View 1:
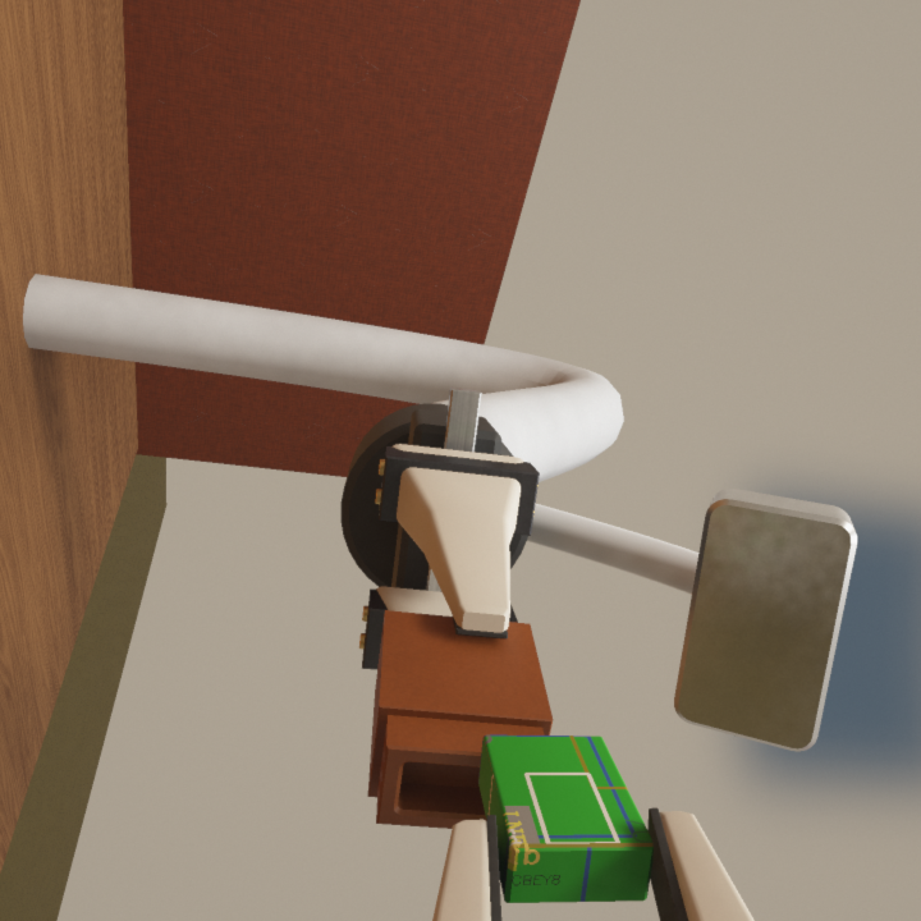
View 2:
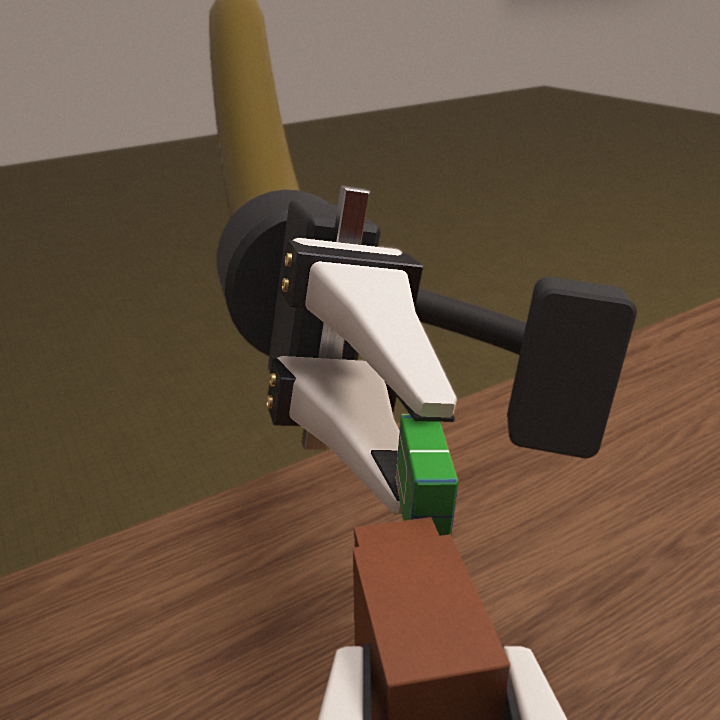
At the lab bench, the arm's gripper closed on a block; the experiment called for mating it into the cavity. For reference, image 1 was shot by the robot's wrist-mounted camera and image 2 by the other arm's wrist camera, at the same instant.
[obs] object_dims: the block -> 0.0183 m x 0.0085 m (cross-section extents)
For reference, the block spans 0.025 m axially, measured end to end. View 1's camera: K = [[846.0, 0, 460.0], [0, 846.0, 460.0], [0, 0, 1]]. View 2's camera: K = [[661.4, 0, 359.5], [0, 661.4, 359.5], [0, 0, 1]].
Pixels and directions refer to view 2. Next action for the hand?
Tilt the block's rear end 7° left, pivoting on its leading end. Turn it 3° clockwise, as seen from its rear end. Shift the block 11.2 mm left and 7.7 mm away from the camera. Then push it straight in.

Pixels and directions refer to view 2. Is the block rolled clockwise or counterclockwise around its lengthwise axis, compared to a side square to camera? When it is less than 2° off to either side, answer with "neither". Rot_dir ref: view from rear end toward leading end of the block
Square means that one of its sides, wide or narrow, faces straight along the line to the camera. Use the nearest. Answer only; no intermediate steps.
Counterclockwise

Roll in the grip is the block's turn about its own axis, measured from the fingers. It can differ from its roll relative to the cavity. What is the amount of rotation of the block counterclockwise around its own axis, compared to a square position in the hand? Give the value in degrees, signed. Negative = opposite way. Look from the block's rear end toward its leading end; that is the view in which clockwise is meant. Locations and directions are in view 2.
-8
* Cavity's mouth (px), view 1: (461, 792)
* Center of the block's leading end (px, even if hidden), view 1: (539, 758)
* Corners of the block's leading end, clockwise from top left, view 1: (486, 736), (597, 737), (592, 779), (481, 779)
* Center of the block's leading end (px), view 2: (433, 519)
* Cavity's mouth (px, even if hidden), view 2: (391, 570)
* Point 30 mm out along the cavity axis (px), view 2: (363, 483)
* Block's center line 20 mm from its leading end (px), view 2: (418, 458)
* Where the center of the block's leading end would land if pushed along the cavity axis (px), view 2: (434, 522)
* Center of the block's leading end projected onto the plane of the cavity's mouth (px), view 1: (538, 753)

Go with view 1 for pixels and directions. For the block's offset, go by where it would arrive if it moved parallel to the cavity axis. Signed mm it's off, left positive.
-12.5 mm
